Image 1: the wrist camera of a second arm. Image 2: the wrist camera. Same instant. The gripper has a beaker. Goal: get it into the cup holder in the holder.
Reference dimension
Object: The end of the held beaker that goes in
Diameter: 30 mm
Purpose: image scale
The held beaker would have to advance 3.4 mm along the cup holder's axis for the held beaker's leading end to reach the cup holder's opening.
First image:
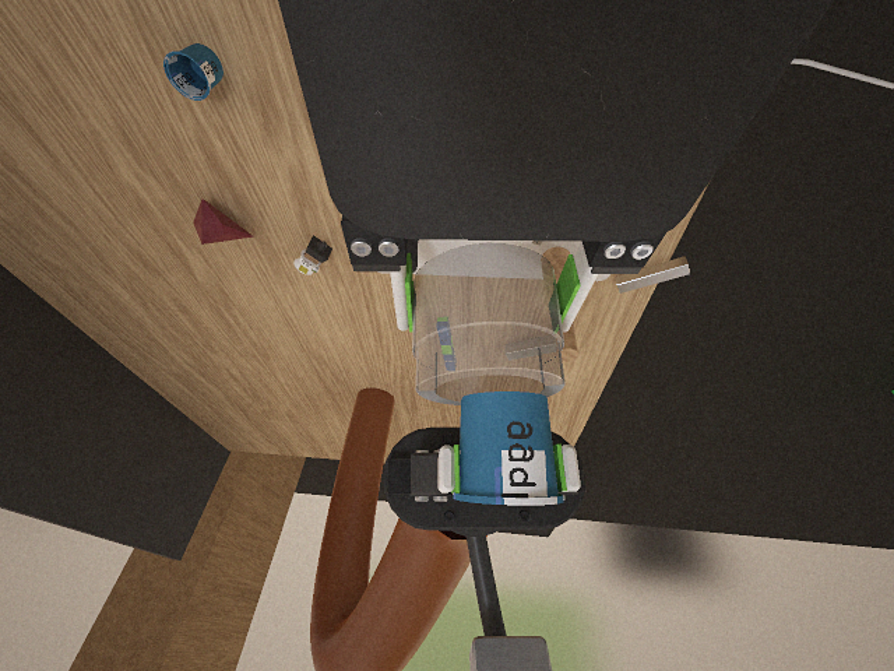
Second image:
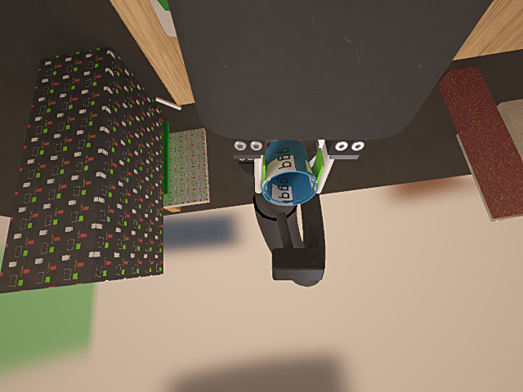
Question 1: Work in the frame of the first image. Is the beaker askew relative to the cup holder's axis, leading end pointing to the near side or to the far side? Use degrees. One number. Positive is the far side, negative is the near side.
-4
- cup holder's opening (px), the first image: (488, 390)
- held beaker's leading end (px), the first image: (503, 398)
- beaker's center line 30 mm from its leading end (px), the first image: (506, 488)
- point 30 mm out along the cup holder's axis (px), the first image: (493, 478)
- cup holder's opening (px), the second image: (291, 150)
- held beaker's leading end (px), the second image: (285, 155)
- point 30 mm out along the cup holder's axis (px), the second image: (295, 182)
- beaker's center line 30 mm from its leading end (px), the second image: (289, 186)
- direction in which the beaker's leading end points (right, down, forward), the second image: [-0.01, -0.80, 0.60]
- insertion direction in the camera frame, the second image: [0.01, -0.85, 0.53]
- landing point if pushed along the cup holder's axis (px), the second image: (285, 151)
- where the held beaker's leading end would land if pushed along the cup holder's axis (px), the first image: (502, 389)
